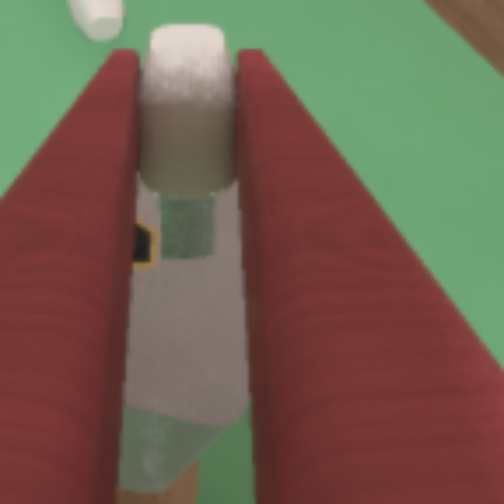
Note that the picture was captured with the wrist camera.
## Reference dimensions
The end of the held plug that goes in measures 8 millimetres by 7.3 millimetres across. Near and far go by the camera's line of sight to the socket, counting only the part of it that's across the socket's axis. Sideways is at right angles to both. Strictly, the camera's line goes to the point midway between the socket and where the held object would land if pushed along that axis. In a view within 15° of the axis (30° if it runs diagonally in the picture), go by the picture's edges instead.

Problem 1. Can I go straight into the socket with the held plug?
Not yet. Tilt the held plug's top 27 degrees to the right and 8 degrees toward the viewer, pivoting on its tip. Shift the held plug 8 mm to the left and 8 mm away from the viewer. Then slide it straight in.
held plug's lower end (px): [187, 243]
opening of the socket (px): [128, 241]
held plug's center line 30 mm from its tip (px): [187, 50]
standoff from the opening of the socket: 16 mm
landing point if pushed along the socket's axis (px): [147, 302]
